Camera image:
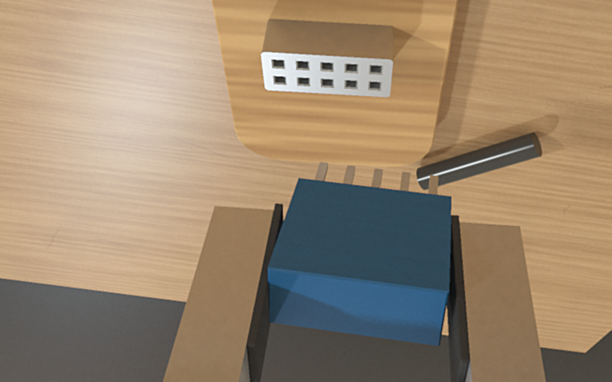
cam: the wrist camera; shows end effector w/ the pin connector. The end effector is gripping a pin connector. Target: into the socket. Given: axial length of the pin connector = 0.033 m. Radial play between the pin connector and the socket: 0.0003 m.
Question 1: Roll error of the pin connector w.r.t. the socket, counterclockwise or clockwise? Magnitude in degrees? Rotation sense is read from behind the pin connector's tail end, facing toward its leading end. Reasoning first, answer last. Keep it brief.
Across its leading end, its midline runs from x=319, y=176 to x=436, y=190
Matched to the socket, that would run from x=319, y=176 to x=436, y=190
So it's rolled about 0°
Answer: 0 degrees

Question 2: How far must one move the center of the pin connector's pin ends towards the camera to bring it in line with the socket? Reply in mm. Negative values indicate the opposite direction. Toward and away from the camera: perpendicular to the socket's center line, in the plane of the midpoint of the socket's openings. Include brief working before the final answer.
Leading end at x=377, y=183, socket at x=327, y=75
Gap along the axis ≈ 27.5 mm
Pushed straight in, it lands at x=383, y=73
Its miss has a component of 6.3 px towards the camera
Scale that way ≈ 3.21 px/mm
Offset = 6.3 / 3.21 = 2.0 mm
Answer: -2.0

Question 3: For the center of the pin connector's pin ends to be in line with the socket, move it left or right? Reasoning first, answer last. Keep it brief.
Leading end at x=377, y=183, socket at x=327, y=75
Gap along the axis ≈ 27.5 mm
Pushed straight in, it lands at x=383, y=73
Its miss has a component of 55.9 px right
Scale that way ≈ 4.78 px/mm
Offset = 55.9 / 4.78 = 11.7 mm
Answer: Left

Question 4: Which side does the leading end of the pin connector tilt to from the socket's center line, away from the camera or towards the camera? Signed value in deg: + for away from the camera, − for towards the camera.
21

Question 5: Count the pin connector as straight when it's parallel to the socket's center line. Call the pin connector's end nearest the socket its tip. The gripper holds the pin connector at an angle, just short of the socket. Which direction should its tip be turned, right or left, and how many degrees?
Left, 5 degrees

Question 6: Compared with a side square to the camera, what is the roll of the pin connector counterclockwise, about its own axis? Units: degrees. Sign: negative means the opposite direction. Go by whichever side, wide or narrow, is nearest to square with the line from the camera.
4
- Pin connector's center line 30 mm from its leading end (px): x=357, y=295
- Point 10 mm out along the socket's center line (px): x=322, y=112
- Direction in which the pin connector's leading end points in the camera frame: [0.14, -0.52, 0.84]
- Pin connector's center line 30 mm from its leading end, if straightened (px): x=369, y=338
